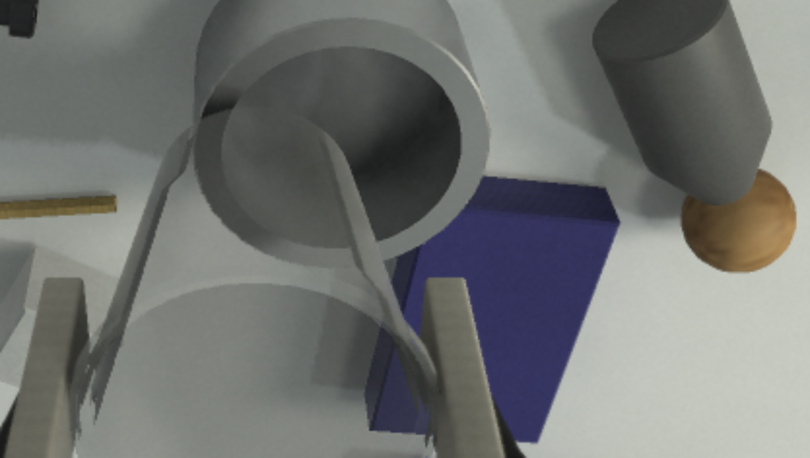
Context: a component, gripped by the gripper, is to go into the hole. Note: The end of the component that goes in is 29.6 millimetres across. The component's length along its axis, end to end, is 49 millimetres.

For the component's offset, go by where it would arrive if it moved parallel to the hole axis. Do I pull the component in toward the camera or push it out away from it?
Pull it in toward the camera, 3.7 mm.
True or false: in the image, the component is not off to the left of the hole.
False
